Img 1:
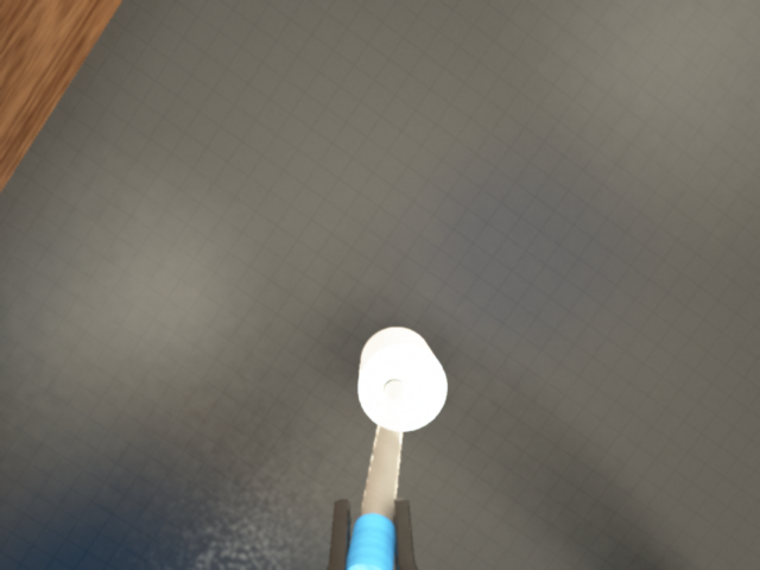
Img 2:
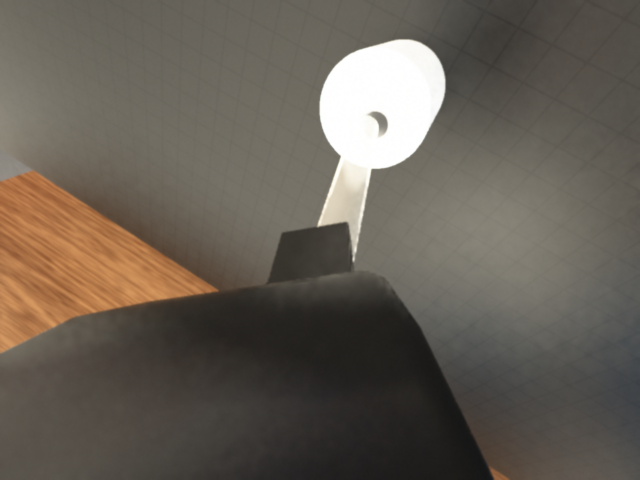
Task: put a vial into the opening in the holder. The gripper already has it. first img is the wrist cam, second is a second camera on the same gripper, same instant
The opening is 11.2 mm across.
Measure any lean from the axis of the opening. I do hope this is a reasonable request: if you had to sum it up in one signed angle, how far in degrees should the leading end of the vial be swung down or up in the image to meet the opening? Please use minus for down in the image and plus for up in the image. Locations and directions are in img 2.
-6°
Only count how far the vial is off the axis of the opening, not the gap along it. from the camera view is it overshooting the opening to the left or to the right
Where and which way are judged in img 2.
to the left
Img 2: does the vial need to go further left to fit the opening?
no
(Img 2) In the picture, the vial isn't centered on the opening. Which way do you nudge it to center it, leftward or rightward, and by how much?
Rightward, 2 mm
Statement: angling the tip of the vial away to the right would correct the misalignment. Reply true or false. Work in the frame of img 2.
true
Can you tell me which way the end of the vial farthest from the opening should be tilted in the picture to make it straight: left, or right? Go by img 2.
Left
